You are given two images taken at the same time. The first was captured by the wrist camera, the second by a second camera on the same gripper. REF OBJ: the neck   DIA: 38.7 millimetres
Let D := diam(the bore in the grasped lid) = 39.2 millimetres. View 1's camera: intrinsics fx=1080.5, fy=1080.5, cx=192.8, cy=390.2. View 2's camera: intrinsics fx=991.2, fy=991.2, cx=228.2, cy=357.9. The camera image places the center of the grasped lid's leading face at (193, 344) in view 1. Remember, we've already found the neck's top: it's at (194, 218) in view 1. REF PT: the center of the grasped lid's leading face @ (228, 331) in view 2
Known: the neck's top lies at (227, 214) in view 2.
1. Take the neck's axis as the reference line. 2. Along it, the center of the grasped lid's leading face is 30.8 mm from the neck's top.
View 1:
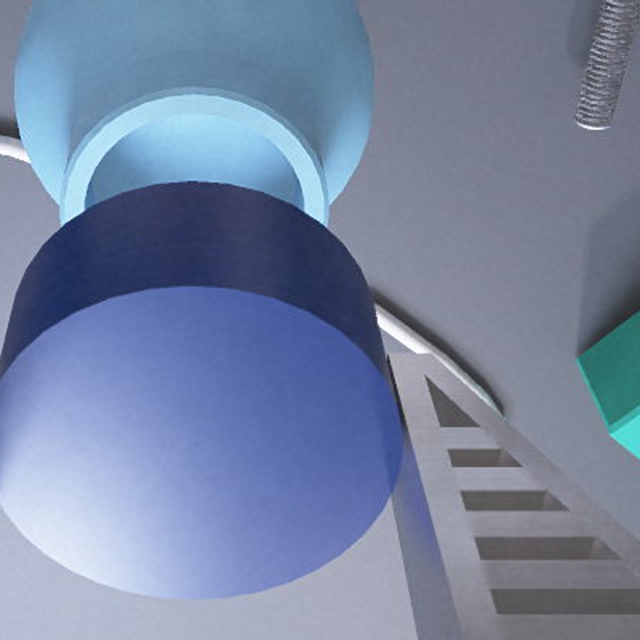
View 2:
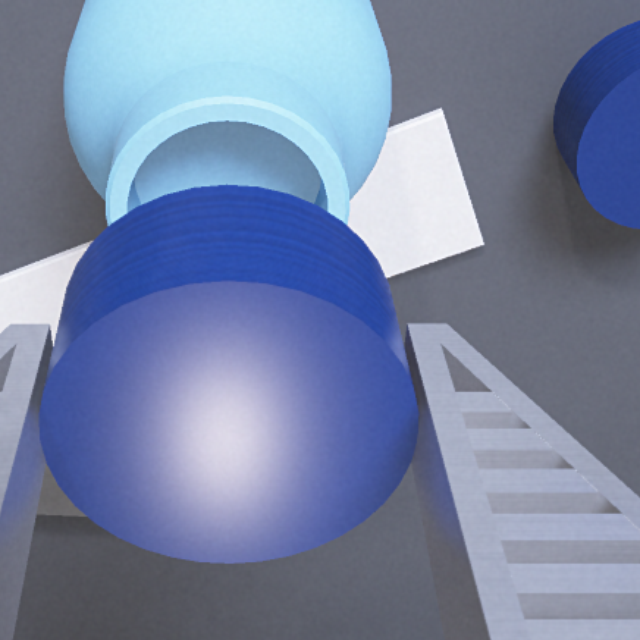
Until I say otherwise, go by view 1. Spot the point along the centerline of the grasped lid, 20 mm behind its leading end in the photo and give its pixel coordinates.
(193, 455)
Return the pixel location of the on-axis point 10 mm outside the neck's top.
(194, 254)
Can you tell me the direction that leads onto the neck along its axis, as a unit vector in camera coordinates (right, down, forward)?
[0.00, -0.62, 0.78]
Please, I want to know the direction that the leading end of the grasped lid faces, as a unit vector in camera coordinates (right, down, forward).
[0.00, -0.62, 0.78]
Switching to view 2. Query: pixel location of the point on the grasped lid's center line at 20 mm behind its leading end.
(228, 433)
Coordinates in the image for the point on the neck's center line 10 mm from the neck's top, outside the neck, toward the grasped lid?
(227, 248)
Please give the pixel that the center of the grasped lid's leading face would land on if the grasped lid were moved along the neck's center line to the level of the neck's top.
(228, 214)
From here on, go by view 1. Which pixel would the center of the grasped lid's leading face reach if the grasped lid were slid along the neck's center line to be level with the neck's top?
(193, 218)
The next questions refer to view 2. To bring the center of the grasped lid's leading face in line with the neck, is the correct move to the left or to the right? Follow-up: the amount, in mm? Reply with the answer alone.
Left, 0.1 mm
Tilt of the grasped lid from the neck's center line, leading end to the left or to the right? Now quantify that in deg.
0°
